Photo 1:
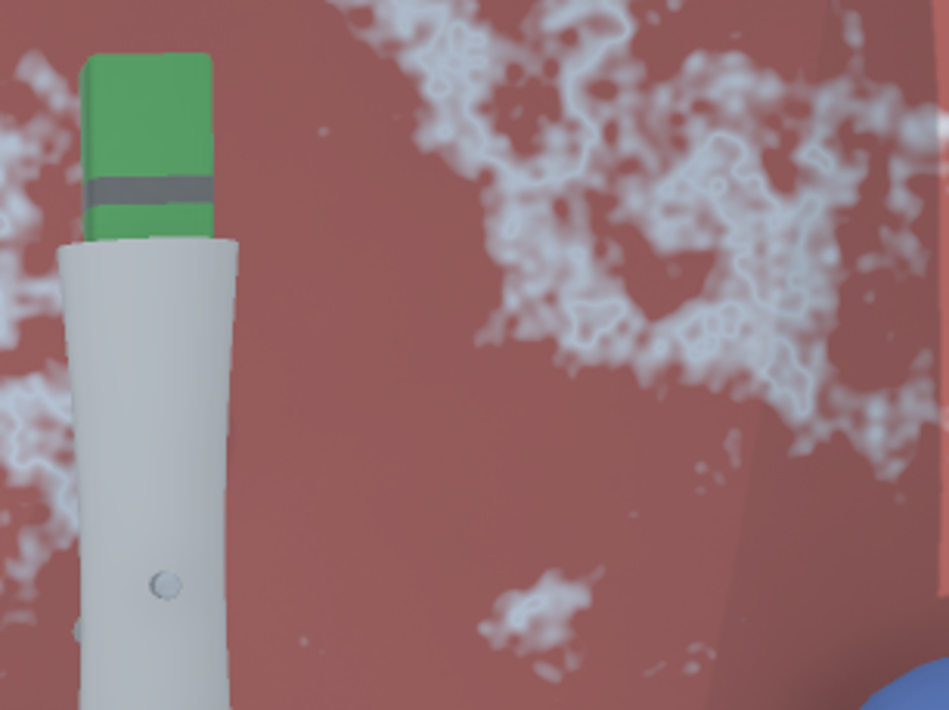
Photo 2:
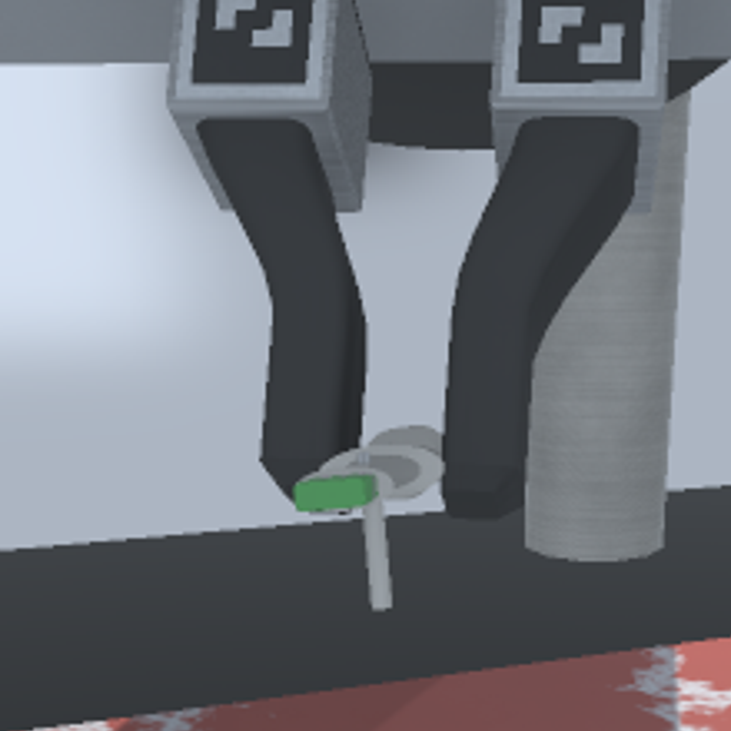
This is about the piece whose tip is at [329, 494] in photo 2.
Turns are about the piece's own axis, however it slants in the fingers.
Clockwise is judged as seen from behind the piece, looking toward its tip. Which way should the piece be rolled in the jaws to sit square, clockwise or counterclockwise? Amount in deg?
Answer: Counterclockwise, 7°
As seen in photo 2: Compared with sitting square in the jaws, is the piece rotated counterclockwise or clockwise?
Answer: Counterclockwise
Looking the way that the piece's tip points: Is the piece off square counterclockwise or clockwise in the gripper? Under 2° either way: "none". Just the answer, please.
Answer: Clockwise
